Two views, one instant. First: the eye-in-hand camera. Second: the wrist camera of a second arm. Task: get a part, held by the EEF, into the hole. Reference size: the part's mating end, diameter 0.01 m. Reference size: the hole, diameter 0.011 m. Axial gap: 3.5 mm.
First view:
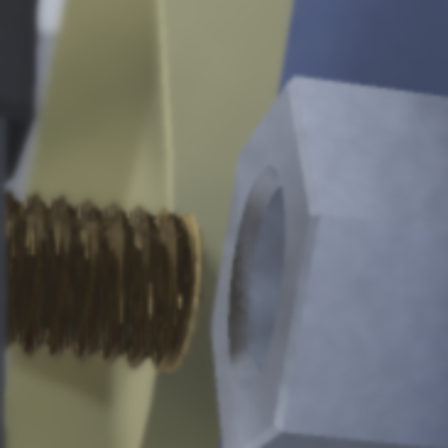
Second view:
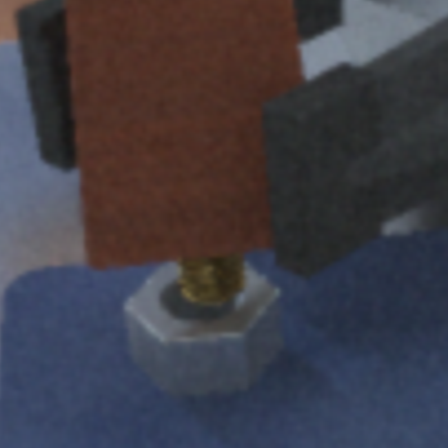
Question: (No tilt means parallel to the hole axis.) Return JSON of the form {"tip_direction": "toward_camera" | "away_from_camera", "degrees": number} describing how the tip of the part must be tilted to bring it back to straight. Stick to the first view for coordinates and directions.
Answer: {"tip_direction": "toward_camera", "degrees": 4}

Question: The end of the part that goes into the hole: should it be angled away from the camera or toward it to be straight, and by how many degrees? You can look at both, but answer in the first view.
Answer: Toward the camera, 4°

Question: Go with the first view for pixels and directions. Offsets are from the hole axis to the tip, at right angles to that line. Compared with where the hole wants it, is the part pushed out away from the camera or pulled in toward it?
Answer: Pushed out

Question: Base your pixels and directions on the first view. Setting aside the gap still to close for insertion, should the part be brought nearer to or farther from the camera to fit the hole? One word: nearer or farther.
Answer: nearer

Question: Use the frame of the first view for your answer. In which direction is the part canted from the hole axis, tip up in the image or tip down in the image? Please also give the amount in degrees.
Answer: 0°
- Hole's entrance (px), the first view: (254,277)
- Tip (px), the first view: (182,292)
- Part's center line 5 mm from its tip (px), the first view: (101,283)
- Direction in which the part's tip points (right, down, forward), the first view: [0.97, 0.12, 0.21]
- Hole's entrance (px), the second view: (201,296)
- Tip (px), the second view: (214,287)
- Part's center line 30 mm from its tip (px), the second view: (190,89)
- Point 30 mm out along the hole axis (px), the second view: (181,109)
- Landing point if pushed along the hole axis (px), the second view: (216,308)
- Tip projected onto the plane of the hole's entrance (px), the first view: (238,299)

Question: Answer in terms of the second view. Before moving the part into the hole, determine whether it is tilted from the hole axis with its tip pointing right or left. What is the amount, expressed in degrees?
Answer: Right, 1°
